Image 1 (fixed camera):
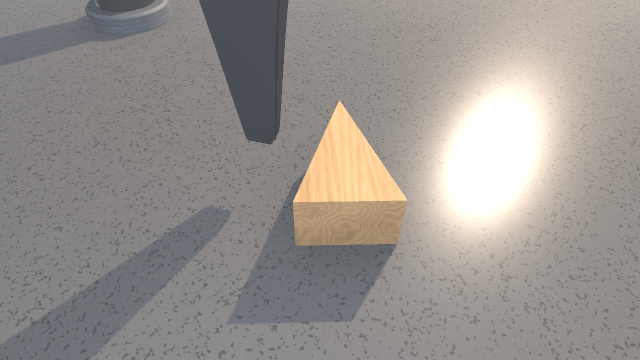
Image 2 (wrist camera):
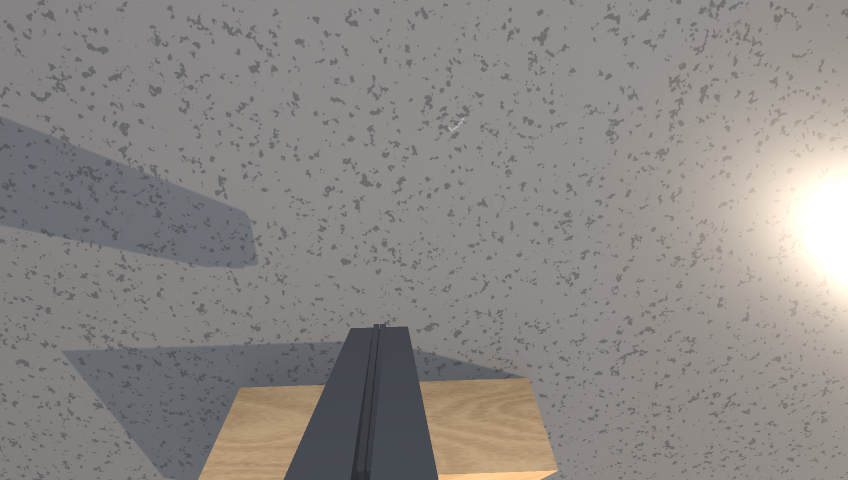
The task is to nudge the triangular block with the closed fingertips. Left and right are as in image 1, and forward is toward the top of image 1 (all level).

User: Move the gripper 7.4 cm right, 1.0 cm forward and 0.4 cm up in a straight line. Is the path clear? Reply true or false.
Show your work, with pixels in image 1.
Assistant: Path of the gripper's tip: [263, 137] to [377, 124]
Height above the table: 3.2 cm to 3.6 cm
After 3.3 cm, a finger hits the triangular block at [326, 130].
Answer: false
